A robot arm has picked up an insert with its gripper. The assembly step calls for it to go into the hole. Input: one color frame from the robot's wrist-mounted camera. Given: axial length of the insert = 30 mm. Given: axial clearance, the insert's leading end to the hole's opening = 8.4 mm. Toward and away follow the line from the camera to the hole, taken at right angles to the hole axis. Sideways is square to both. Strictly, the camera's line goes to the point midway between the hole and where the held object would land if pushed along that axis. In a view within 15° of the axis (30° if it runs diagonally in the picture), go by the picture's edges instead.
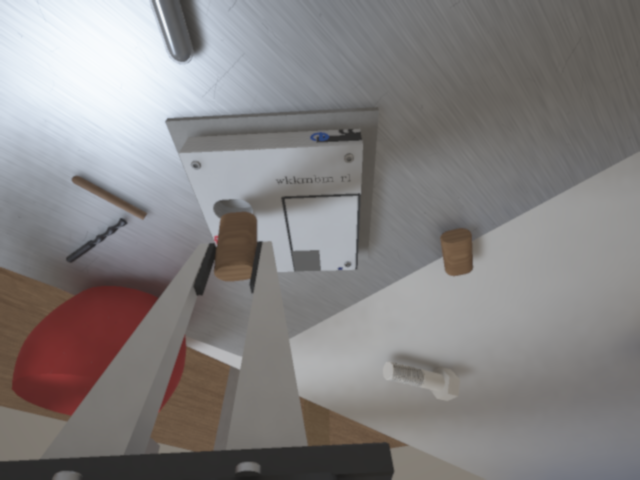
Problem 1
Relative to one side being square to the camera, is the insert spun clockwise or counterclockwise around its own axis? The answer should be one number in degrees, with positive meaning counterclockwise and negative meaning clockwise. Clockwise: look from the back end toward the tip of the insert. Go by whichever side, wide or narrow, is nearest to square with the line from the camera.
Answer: 13
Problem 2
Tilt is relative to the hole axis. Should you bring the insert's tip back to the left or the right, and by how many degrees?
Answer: The right, 7°
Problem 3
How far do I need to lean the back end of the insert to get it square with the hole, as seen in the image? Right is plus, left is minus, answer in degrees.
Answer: -7°
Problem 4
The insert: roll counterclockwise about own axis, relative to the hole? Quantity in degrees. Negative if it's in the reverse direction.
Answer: -3
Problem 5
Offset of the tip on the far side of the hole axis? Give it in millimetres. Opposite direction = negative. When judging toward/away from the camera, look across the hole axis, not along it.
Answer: -2.9
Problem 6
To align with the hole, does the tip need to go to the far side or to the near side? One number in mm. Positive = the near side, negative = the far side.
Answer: -2.9
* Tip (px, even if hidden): (238, 220)
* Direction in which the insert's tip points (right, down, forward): [-0.13, -0.71, 0.69]
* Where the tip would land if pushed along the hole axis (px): (242, 208)
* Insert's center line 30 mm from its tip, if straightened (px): (224, 272)
